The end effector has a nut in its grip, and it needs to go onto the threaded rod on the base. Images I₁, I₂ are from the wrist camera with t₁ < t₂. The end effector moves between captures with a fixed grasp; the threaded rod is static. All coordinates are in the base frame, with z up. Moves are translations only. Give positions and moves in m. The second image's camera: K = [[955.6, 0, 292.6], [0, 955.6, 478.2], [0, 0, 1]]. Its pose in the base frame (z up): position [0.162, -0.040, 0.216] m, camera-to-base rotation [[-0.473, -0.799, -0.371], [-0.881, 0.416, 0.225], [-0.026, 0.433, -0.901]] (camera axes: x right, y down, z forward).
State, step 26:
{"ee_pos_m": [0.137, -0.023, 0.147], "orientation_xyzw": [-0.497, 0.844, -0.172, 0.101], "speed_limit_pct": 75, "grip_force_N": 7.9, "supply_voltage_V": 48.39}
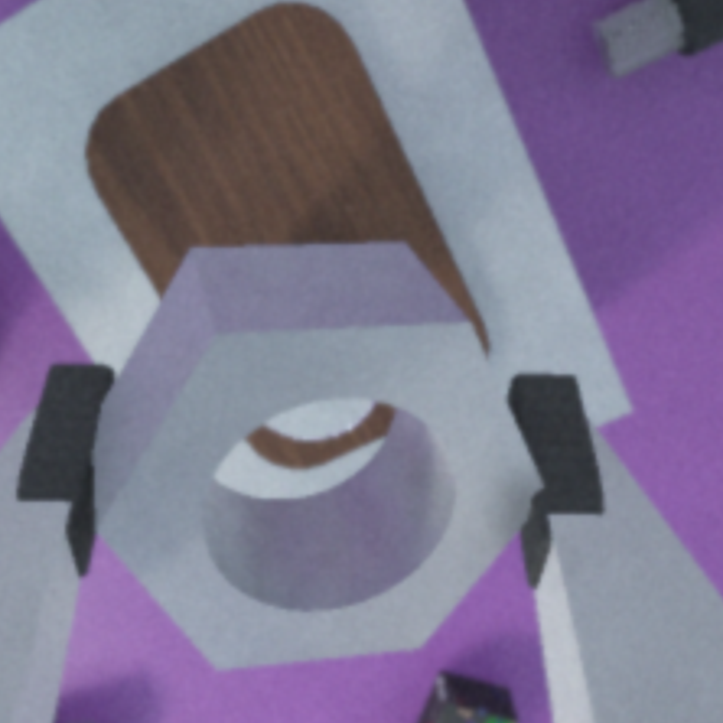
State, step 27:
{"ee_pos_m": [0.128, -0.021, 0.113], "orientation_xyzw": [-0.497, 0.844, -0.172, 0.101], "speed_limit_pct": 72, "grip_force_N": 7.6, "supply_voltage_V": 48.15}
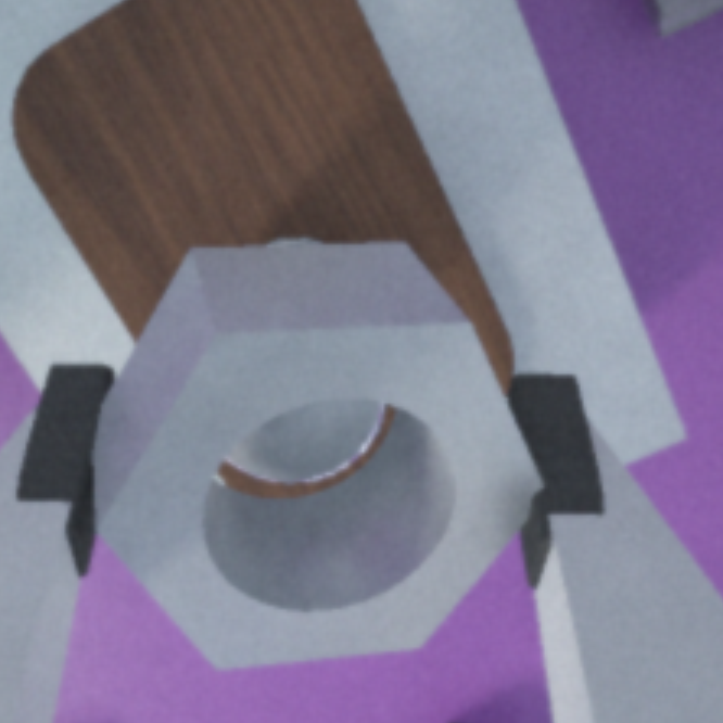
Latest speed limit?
72%
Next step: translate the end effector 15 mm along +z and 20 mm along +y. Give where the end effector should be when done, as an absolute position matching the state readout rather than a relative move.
[0.128, -0.001, 0.128]
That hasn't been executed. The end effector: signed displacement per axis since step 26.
[-0.009, 0.002, -0.034]
